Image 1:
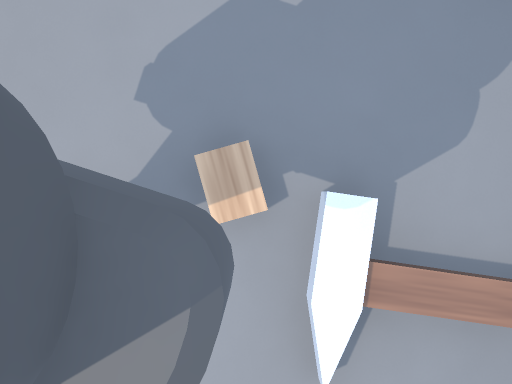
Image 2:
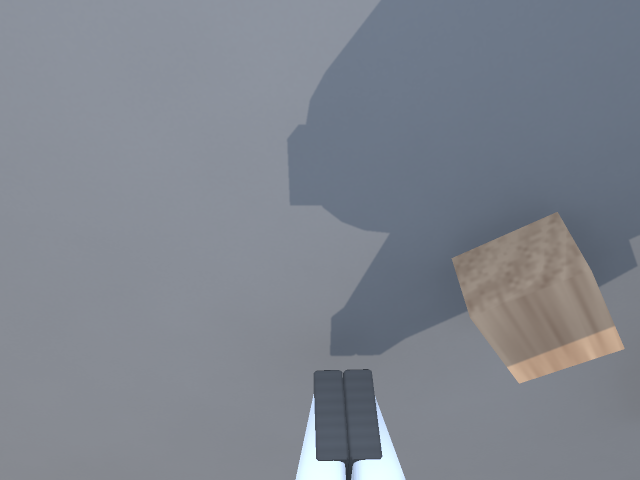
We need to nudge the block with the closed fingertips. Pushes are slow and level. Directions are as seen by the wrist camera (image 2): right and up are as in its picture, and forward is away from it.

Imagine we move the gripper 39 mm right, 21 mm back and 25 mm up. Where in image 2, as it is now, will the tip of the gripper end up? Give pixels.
(534, 298)

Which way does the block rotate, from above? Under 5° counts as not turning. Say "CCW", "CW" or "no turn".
CW

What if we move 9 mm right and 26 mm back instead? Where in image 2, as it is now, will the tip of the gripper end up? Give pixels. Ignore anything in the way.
(391, 425)

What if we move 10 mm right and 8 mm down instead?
(383, 420)

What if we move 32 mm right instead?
(470, 388)
